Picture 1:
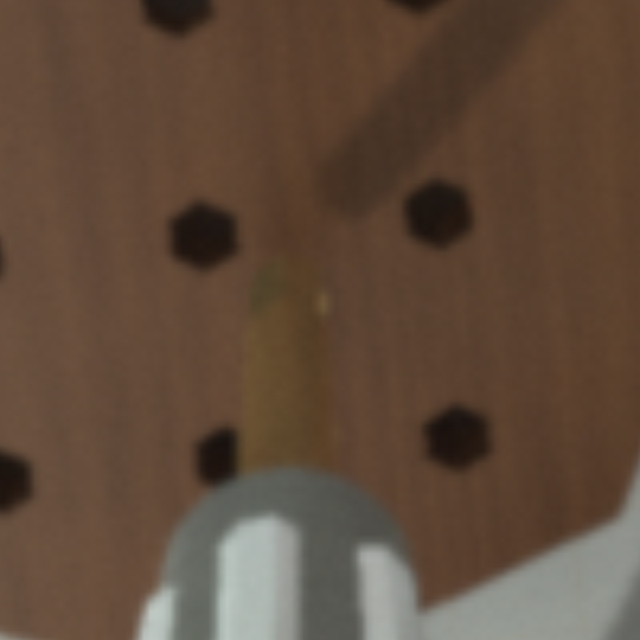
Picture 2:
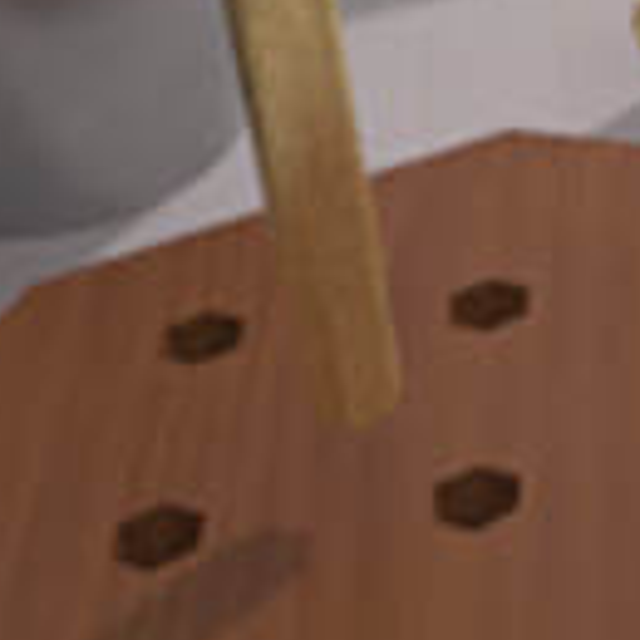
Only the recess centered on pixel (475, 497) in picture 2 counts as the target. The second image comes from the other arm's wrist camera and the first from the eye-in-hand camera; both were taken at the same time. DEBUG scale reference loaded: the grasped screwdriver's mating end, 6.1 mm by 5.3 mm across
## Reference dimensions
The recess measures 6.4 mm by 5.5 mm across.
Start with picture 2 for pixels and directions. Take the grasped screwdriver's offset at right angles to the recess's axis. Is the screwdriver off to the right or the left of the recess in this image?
The left
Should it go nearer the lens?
Yes
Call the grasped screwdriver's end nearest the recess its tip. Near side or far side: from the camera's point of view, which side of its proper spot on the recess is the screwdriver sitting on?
Far side
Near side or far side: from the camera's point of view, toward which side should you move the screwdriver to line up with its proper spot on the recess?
Near side
